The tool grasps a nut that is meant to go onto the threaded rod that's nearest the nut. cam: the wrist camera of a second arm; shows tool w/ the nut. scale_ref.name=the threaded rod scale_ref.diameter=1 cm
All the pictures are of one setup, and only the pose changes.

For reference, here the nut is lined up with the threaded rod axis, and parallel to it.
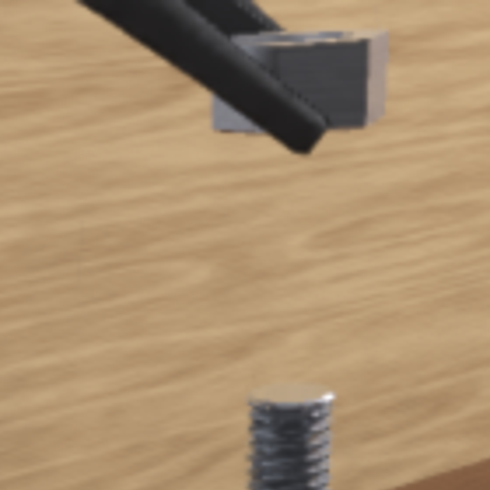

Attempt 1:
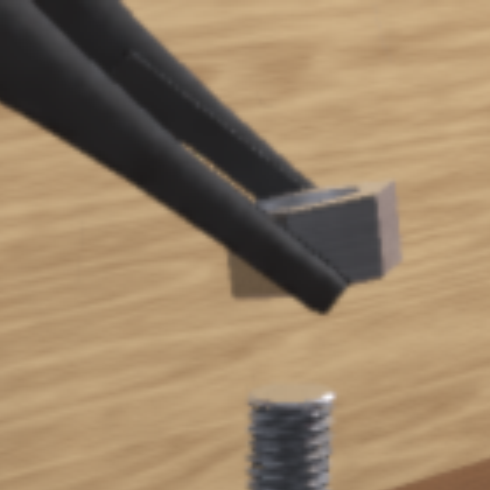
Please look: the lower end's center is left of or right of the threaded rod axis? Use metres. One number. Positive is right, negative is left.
0.0025
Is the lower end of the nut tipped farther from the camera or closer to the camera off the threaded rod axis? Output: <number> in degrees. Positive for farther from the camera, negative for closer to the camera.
-2.3
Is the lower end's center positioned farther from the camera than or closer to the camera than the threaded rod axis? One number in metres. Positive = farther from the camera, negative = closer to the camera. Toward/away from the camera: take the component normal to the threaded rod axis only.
-0.0042
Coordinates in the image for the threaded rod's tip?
[290, 392]
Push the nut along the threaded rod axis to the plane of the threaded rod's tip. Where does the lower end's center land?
[313, 401]

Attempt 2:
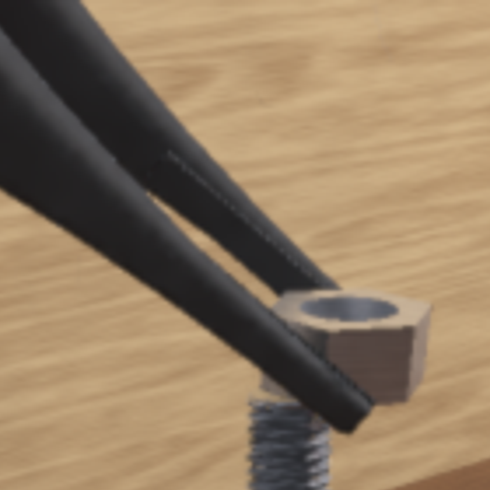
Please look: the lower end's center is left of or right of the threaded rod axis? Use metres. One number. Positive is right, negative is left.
0.0055
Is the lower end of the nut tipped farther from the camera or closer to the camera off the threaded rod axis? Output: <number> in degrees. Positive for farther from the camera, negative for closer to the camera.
2.9
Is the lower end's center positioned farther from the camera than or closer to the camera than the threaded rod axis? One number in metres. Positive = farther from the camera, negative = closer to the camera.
-0.0007
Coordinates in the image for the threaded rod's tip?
[290, 392]
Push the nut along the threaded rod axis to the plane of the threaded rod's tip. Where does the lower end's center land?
[341, 393]

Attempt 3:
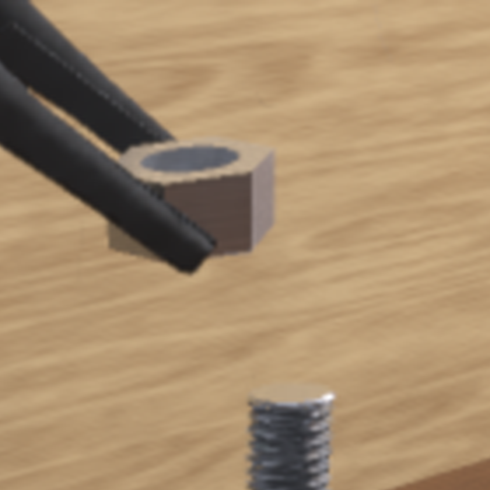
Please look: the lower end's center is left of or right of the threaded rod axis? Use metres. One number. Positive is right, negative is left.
-0.0111
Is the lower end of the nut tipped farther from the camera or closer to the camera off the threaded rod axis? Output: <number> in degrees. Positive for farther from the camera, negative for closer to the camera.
7.2
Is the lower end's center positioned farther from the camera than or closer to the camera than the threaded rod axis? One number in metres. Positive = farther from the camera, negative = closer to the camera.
0.0023
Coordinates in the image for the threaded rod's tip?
[290, 392]
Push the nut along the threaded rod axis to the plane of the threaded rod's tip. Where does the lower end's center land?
[190, 389]

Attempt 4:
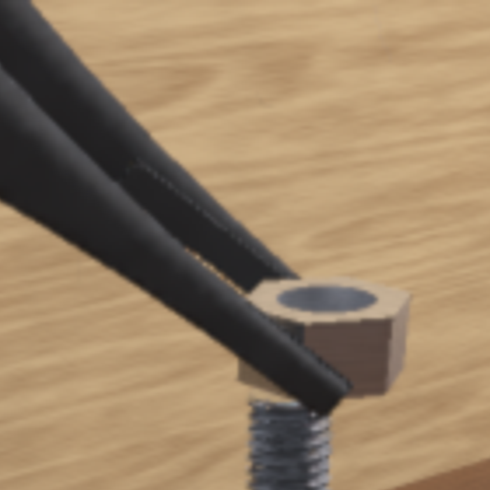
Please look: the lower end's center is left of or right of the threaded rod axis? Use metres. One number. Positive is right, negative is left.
0.0031
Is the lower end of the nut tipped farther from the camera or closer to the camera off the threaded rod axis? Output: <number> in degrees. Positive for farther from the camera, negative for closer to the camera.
4.5
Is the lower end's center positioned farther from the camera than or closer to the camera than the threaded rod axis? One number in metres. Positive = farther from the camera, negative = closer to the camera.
-0.0039
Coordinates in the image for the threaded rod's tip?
[290, 392]
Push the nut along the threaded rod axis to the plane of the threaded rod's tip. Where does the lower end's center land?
[319, 400]

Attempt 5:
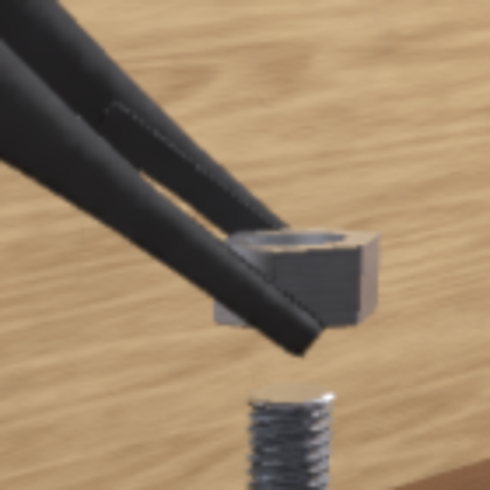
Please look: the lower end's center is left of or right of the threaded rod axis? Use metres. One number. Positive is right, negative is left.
0.0003
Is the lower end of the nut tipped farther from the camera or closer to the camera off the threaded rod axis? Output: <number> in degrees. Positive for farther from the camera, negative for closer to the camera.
-2.0
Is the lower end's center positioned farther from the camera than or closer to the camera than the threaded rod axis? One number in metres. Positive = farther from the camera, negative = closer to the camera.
0.0030
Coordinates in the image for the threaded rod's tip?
[290, 392]
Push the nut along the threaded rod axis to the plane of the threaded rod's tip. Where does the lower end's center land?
[293, 385]

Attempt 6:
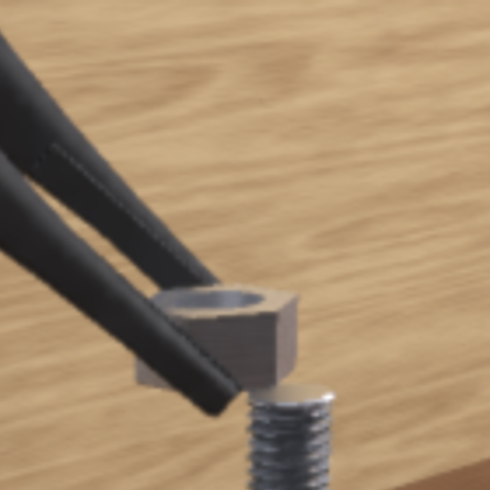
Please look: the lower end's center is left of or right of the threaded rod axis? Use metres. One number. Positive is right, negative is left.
-0.0083
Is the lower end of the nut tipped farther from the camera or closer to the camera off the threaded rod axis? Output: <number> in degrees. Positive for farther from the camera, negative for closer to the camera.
0.0
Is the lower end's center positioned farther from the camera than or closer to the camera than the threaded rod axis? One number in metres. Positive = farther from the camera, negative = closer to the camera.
0.0018
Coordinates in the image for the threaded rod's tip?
[290, 392]
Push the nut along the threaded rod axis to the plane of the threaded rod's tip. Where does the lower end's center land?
[215, 390]

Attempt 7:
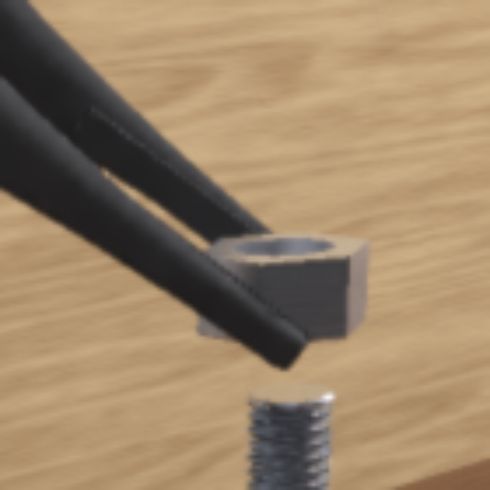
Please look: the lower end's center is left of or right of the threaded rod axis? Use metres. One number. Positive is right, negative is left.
-0.0012
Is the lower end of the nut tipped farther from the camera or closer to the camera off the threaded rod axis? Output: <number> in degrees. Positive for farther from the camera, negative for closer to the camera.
0.0
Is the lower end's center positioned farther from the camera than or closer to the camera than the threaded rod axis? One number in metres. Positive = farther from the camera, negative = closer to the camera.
-0.0049
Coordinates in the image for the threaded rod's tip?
[290, 392]
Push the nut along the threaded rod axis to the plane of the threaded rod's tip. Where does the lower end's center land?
[279, 403]
